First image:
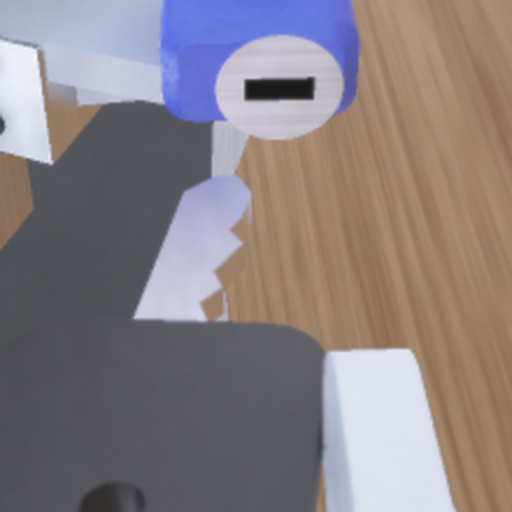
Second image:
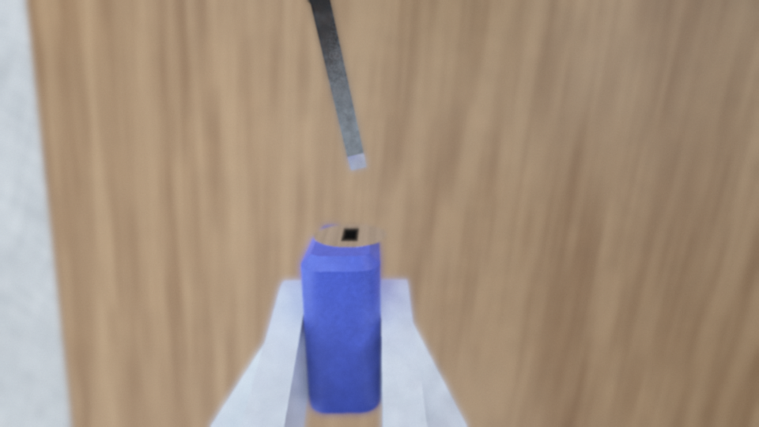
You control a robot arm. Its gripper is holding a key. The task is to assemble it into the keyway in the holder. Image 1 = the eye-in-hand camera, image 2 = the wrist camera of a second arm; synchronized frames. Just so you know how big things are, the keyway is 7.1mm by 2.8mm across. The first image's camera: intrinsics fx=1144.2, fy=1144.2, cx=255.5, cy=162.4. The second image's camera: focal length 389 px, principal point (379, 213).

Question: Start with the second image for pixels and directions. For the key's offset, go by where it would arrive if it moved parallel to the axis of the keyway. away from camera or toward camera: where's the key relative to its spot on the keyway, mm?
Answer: toward camera, 5.6 mm

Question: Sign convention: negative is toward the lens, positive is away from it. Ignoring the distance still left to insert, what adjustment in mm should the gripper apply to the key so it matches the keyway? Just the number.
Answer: 5.6

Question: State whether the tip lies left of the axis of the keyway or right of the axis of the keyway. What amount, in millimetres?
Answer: 1.6 mm right

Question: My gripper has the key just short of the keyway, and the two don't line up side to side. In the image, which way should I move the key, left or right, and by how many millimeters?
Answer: Left, 1.6 mm

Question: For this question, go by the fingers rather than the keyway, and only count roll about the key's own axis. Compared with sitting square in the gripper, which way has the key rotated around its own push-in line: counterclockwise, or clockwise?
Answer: It has rotated counterclockwise, by 3 degrees.

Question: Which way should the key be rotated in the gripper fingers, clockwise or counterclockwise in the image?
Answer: Clockwise

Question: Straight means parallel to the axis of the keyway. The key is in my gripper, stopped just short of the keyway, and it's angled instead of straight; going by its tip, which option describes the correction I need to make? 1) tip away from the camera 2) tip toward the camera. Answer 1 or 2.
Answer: 2

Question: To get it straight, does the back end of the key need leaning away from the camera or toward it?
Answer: Away from the camera

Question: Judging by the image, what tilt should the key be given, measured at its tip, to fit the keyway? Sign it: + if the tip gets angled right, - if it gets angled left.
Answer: -11°

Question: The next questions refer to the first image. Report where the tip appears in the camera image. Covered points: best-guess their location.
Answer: (227, 187)

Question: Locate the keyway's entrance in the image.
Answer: (279, 89)

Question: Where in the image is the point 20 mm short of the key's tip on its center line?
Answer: (185, 316)

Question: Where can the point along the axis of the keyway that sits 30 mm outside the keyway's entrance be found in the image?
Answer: (303, 310)

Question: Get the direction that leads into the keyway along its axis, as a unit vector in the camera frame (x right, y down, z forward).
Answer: [-0.05, -0.64, 0.77]

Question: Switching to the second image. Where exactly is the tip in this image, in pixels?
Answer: (358, 167)

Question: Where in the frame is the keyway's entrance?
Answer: (350, 234)

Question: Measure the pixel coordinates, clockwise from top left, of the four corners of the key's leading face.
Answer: (350, 166), (366, 163), (367, 167), (350, 171)

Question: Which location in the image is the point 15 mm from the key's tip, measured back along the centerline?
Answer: (334, 63)

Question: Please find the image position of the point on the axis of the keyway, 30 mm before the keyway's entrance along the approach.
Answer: (345, 49)

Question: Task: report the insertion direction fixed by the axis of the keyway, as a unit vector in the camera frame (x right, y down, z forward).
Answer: [0.00, 0.96, 0.27]

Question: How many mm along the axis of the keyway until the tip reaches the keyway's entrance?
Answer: 12.7 mm

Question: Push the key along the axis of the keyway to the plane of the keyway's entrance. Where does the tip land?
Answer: (360, 245)

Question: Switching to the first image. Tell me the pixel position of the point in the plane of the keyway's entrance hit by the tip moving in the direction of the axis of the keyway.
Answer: (224, 105)
